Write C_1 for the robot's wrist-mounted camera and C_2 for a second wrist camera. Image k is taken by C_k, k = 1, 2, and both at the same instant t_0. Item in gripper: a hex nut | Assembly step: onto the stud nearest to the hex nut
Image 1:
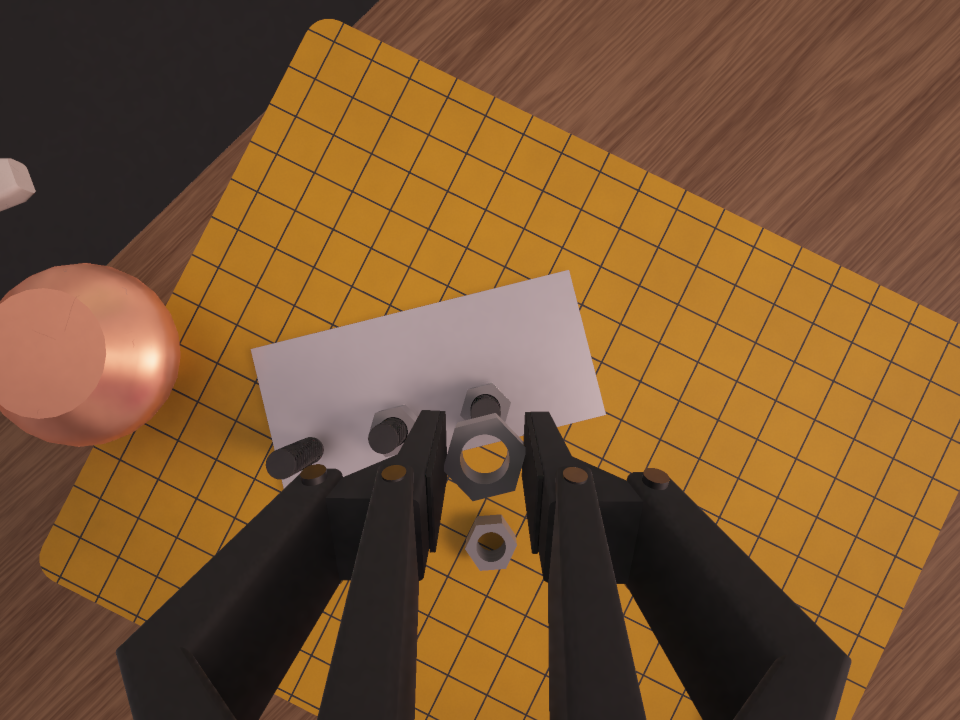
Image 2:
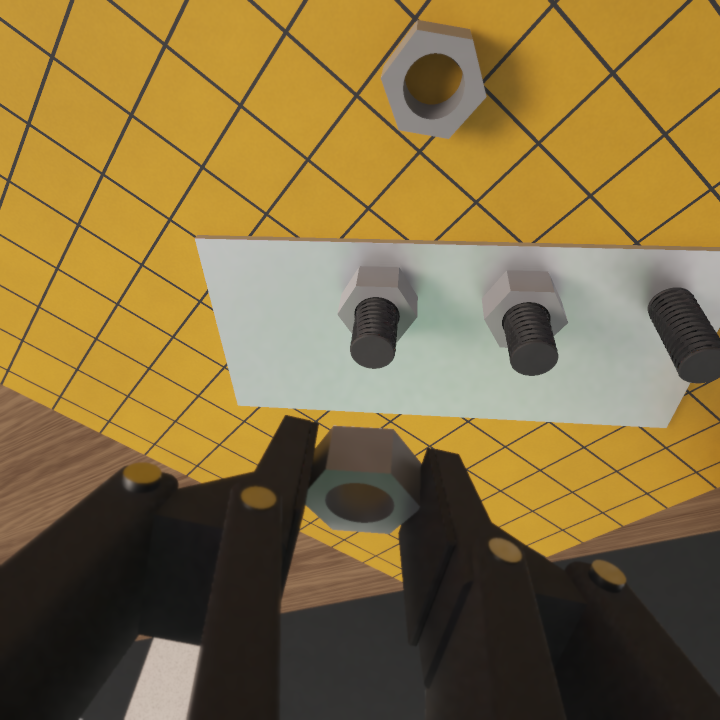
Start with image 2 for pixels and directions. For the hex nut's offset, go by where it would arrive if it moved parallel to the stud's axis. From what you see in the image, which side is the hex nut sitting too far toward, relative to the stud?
The right
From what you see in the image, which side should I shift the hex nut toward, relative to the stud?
The left
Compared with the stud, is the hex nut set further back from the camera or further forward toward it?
Further forward
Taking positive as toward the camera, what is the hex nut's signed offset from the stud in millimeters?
+5.7 mm
